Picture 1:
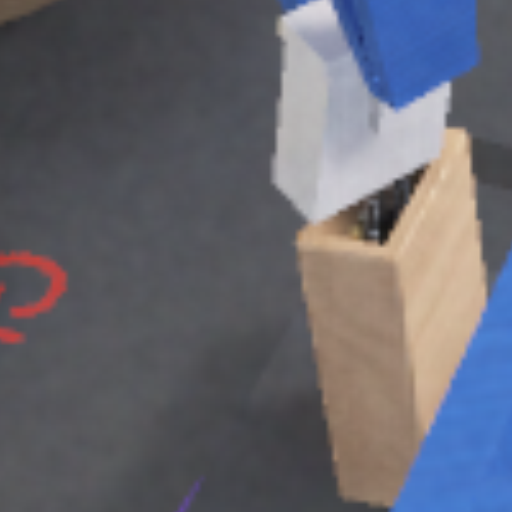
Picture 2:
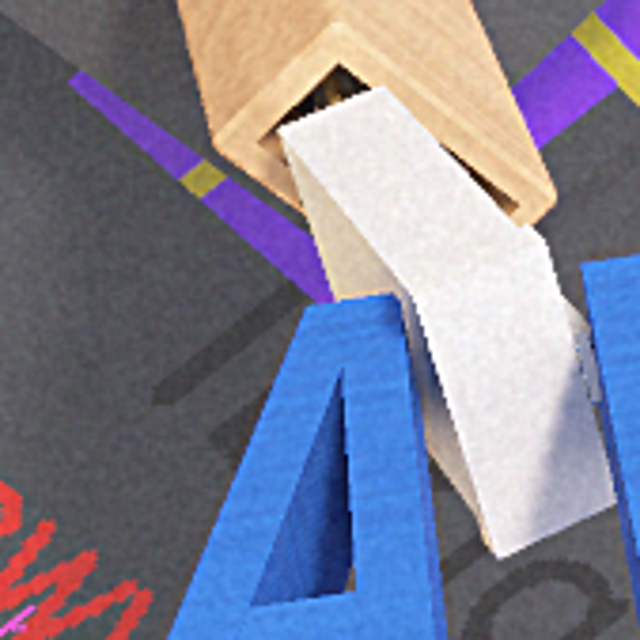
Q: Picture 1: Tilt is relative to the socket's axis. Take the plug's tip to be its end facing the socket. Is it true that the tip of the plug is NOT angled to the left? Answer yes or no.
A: no

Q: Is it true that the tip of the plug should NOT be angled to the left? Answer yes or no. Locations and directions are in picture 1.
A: yes

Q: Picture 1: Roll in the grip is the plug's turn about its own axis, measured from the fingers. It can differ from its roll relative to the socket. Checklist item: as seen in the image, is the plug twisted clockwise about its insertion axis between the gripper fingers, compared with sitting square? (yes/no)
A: No

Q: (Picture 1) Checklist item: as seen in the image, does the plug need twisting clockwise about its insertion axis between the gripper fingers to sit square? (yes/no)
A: Yes

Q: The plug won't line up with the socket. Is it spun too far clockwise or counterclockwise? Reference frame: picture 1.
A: It's spun 31° too far clockwise.

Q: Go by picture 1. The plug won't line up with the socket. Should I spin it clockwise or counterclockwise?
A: Spin it 31° counterclockwise.

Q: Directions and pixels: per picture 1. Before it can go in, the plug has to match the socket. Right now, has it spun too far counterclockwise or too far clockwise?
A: clockwise

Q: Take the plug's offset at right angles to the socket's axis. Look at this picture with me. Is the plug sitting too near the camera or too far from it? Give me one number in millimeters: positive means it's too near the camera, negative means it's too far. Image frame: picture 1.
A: -1 mm

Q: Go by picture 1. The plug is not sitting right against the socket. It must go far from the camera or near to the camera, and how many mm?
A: Near to the camera, by 1 mm.

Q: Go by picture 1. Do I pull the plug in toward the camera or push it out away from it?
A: Pull it in toward the camera, 1 mm.

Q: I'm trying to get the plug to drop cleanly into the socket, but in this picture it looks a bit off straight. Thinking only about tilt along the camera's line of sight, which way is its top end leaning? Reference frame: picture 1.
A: Toward the camera

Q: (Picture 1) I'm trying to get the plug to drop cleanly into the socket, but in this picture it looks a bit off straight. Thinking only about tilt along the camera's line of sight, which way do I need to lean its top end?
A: Away from the camera

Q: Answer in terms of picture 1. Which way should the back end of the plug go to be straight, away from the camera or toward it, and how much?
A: Away from the camera, 7 degrees.

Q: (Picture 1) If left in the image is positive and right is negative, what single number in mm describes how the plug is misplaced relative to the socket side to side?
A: +2 mm

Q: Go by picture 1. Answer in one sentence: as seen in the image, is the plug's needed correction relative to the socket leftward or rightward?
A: Its needed correction is rightward.
